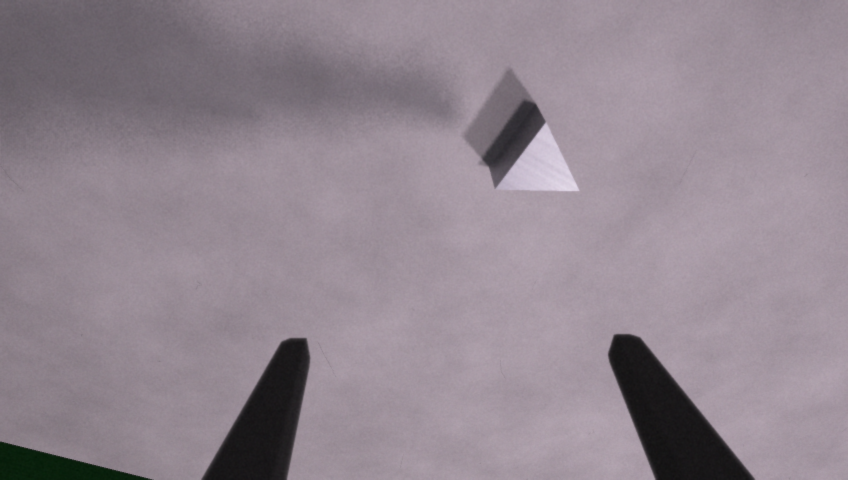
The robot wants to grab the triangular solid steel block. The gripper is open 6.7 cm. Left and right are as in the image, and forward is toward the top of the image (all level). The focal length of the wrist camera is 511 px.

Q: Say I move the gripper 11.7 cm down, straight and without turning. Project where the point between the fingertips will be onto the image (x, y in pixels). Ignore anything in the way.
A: (438, 131)

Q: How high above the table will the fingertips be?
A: -0.7 cm

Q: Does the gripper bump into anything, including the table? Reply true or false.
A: true

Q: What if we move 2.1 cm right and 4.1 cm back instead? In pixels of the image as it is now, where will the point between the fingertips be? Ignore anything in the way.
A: (533, 450)

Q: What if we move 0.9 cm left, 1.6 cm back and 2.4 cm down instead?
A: (417, 323)

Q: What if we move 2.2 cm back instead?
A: (456, 408)

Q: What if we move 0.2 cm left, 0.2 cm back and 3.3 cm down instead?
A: (442, 261)

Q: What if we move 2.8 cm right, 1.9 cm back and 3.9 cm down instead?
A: (538, 293)

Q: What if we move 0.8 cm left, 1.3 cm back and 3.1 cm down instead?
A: (421, 298)

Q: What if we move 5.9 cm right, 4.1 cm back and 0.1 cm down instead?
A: (669, 444)

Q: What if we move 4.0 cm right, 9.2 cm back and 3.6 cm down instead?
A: (546, 439)
